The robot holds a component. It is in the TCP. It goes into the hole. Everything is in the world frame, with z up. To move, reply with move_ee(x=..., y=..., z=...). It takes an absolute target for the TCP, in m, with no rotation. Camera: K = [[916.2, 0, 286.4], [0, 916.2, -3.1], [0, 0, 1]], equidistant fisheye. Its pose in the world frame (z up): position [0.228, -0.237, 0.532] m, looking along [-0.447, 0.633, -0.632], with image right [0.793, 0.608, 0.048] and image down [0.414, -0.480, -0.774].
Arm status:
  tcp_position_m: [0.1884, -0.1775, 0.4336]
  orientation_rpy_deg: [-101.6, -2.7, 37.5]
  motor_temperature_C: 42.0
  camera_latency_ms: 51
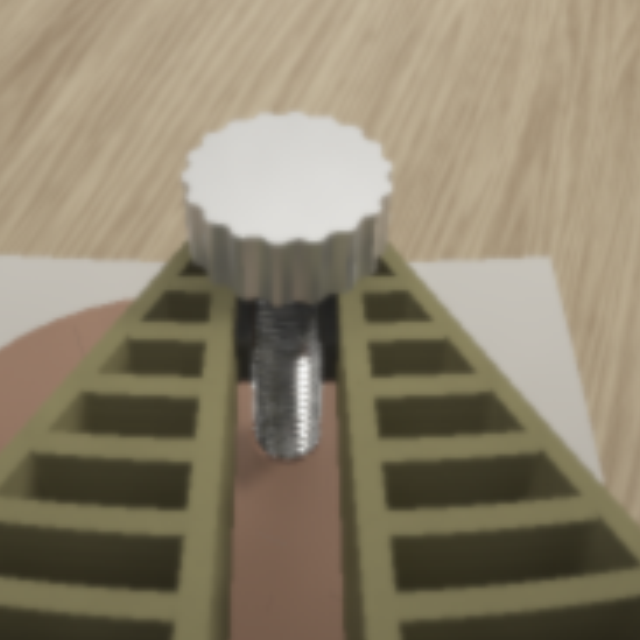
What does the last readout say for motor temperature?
42.0 C

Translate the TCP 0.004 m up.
move_ee(x=0.1884, y=-0.1775, z=0.4376)
